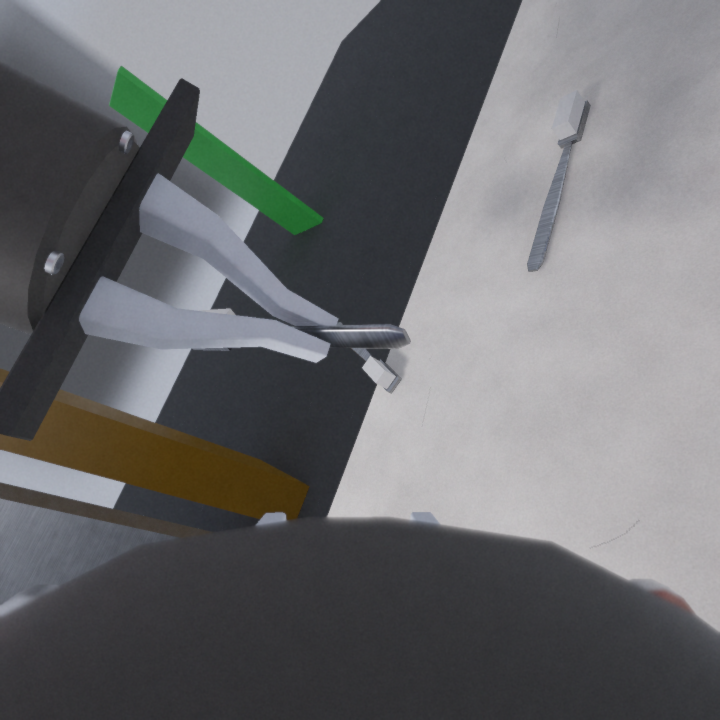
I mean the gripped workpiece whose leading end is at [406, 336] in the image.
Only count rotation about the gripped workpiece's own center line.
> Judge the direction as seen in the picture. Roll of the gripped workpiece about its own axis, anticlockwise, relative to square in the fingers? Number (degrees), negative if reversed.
-17
